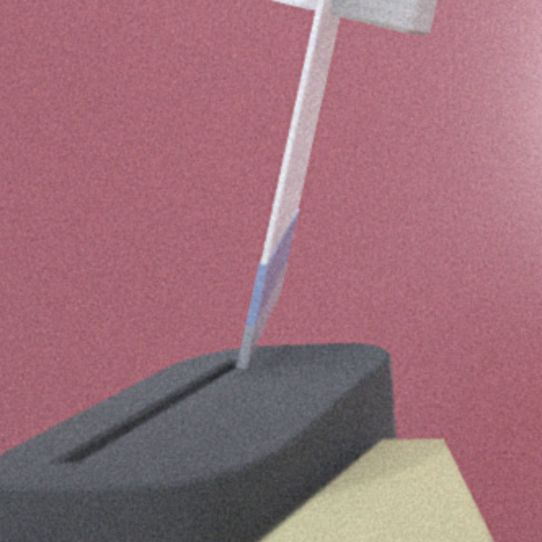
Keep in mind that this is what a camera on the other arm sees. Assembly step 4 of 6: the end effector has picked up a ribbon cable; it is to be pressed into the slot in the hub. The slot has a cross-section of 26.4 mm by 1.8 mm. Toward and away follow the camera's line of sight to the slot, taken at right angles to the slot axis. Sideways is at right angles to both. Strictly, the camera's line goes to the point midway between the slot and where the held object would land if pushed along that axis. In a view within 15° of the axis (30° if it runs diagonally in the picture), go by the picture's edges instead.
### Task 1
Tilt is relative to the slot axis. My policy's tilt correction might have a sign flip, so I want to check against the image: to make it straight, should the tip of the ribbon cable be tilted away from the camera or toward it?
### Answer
The tip should be tilted toward the camera.
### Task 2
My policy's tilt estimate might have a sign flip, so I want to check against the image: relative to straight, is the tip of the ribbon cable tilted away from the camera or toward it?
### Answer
The tip is tilted away from the camera.
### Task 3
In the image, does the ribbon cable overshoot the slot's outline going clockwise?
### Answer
No.
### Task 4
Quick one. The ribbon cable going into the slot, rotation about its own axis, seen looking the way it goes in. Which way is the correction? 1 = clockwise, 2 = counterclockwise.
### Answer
1
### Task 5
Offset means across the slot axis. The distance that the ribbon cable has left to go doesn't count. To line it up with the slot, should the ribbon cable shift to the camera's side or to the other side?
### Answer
the camera's side
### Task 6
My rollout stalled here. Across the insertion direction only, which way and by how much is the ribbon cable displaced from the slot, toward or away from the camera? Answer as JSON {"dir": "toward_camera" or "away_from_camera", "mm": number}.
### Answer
{"dir": "away_from_camera", "mm": 18.0}
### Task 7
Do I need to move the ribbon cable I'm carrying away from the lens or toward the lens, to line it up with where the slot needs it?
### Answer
I need to move it toward the lens.
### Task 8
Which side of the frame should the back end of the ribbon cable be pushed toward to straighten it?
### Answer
Left
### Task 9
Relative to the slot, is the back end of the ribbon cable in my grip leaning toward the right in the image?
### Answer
Yes
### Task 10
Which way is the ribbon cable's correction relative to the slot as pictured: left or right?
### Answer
Left
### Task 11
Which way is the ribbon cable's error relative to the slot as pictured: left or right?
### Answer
Right
